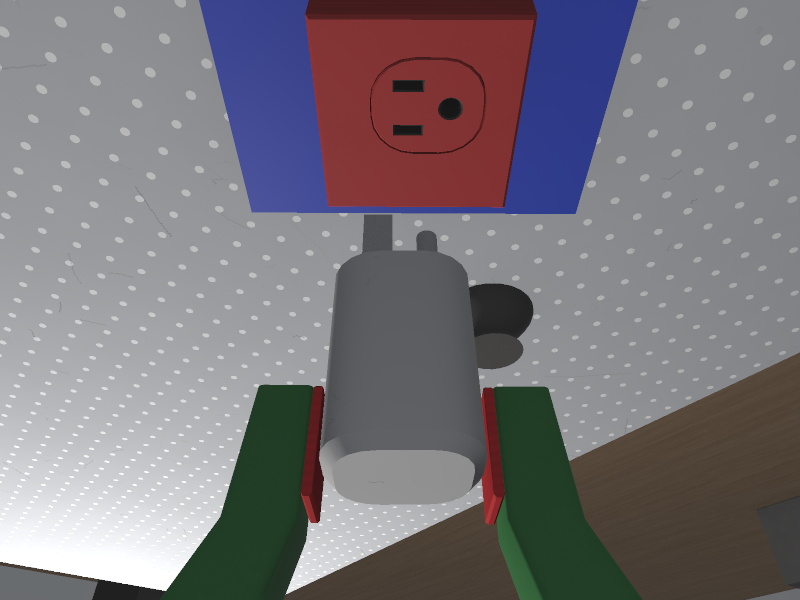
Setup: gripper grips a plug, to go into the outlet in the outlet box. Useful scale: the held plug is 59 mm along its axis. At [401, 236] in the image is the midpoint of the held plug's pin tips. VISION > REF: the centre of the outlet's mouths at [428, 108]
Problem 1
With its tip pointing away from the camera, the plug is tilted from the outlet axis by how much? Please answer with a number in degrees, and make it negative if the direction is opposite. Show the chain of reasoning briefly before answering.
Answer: Tip at [401, 236]
50 mm back along its center line: [403, 429]
If it were straight, that would be at [399, 429]
The difference has a component of 0.2 px away from the camera
At about 2.77 px/mm, that's 0.2 / 2.77 = 0.1 mm
Its rear end leans asin(0.1 / 50) = 0° that way
=> 0
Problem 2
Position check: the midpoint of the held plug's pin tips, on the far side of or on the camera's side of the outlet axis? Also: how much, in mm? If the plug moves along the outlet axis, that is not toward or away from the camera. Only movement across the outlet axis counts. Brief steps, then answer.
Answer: Tip at [401, 236], outlet at [428, 108]
Gap along the axis ≈ 36.6 mm
Pushed straight in, it lands at [402, 145]
Its miss has a component of 36.1 px away from the camera
Scale that way ≈ 3.29 px/mm
Offset = 36.1 / 3.29 = 11.0 mm
=> far side, 11.0 mm
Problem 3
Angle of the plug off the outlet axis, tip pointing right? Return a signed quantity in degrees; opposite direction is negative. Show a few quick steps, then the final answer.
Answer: Tip at [401, 236]
50 mm back along its center line: [403, 429]
If it were straight, that would be at [399, 429]
The difference has a component of 3.9 px right
At about 5.63 px/mm, that's 3.9 / 5.63 = 0.7 mm
Its rear end leans asin(0.7 / 50) = 1° that way, so its tip points left
=> -1
